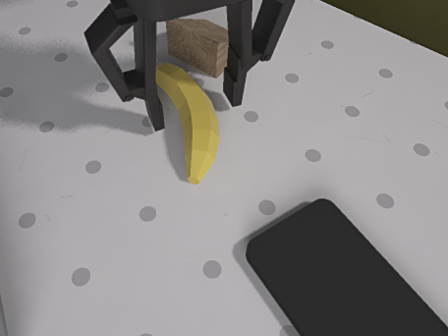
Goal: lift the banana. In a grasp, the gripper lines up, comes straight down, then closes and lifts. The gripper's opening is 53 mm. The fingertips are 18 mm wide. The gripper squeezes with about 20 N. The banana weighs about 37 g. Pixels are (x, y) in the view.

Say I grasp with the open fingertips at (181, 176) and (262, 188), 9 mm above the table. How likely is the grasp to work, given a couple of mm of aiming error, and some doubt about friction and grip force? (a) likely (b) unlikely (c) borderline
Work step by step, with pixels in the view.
Way in: clear.
The fingers overlap it by 4 mm from their tips.
They only catch its edge, so the first finger pushes it aside.
Answer: b
